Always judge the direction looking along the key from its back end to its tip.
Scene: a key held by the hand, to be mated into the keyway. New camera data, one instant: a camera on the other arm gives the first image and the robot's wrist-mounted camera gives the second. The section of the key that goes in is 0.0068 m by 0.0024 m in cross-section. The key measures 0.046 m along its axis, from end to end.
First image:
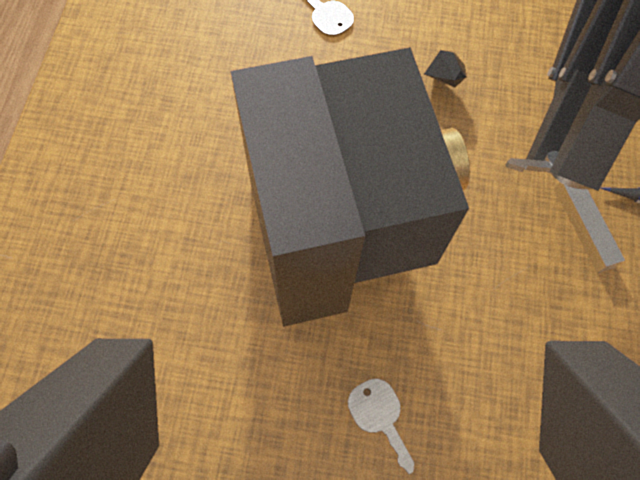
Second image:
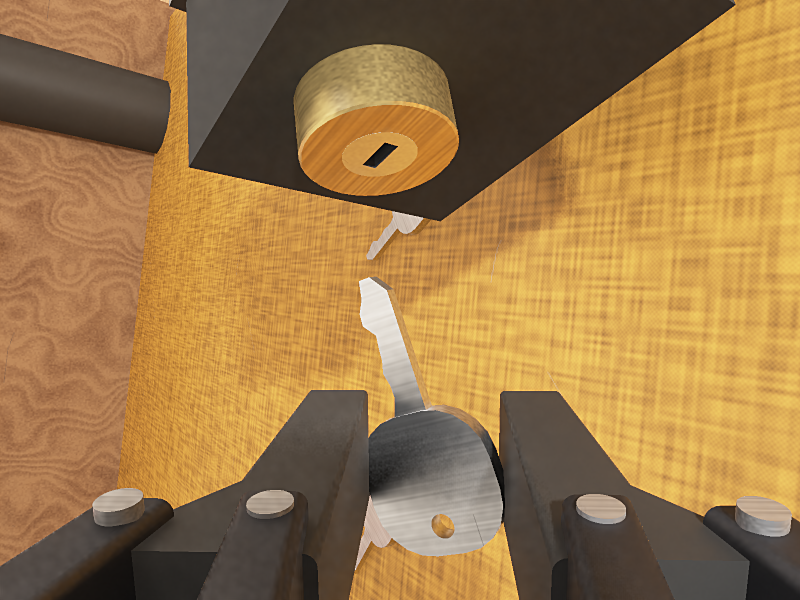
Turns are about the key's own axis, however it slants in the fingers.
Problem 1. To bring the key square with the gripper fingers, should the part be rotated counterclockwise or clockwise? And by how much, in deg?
25° clockwise

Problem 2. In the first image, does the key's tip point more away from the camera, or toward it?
Toward
